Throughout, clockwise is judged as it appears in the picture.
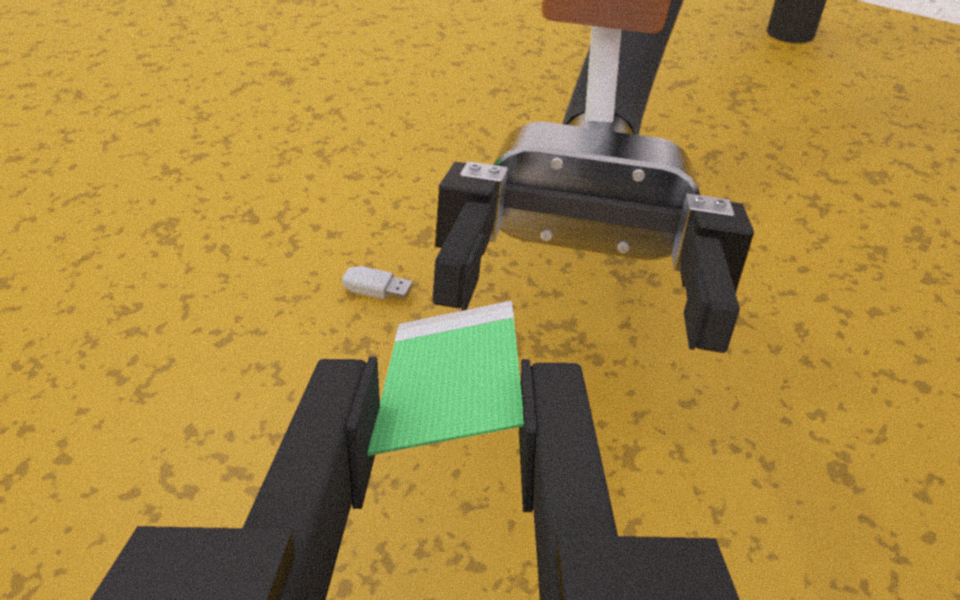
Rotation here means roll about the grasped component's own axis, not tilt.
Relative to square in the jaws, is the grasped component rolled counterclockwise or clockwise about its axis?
Counterclockwise

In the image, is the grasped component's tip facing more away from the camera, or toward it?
Away
